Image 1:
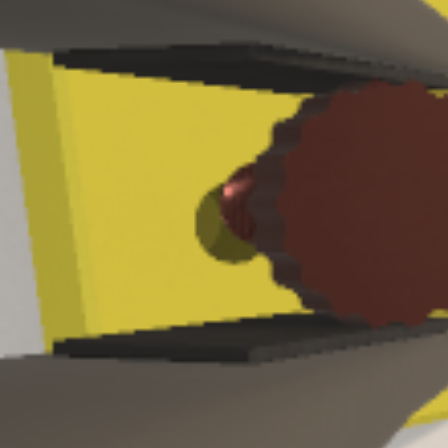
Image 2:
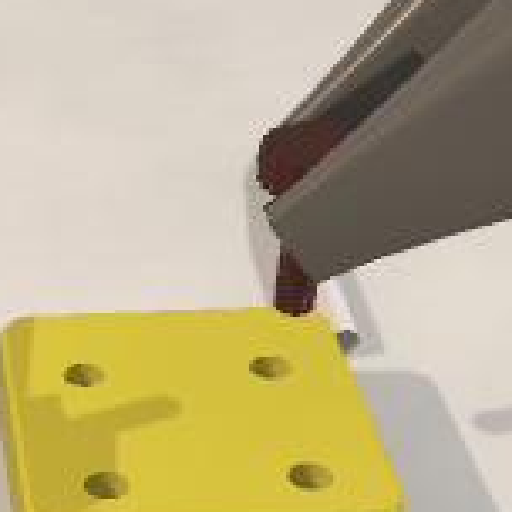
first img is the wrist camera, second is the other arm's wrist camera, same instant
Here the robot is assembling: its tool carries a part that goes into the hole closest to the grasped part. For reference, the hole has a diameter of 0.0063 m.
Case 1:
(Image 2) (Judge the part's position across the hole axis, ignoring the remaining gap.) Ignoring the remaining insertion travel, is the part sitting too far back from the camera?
No.

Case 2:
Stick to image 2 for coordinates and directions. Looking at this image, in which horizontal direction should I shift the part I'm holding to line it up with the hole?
To the left.

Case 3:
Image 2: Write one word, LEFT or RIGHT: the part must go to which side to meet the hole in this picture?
LEFT
